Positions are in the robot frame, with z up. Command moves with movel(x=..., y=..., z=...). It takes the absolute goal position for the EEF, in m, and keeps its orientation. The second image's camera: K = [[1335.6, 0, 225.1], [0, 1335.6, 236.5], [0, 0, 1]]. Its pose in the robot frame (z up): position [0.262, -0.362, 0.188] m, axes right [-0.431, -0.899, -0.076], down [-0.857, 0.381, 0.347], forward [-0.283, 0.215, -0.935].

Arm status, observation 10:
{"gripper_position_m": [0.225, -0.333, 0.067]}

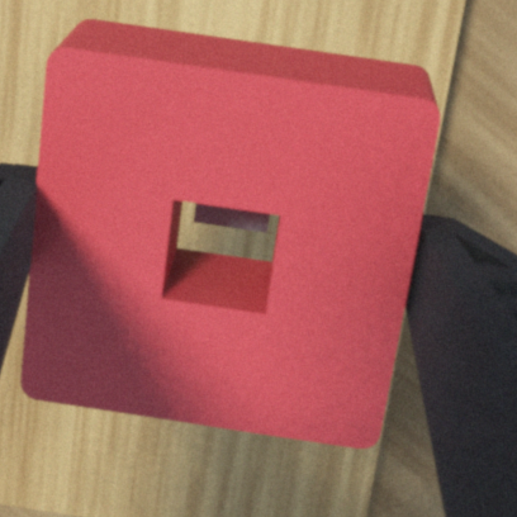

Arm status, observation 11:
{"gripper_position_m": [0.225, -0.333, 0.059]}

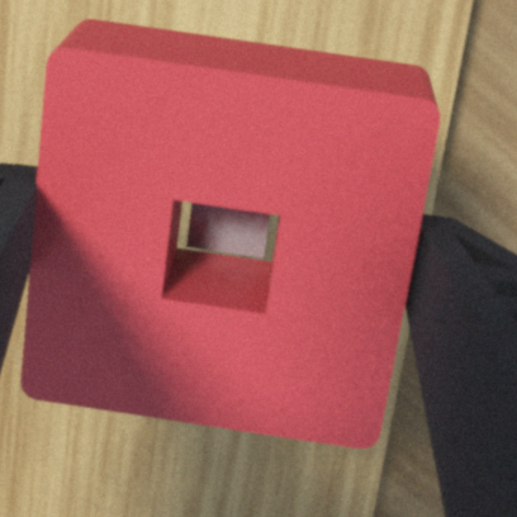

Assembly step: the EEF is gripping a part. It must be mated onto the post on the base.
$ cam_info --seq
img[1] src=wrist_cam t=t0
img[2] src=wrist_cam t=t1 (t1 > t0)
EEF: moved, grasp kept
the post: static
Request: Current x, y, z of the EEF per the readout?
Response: [0.225, -0.333, 0.059]
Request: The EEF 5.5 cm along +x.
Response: movel(x=0.280, y=-0.333, z=0.059)
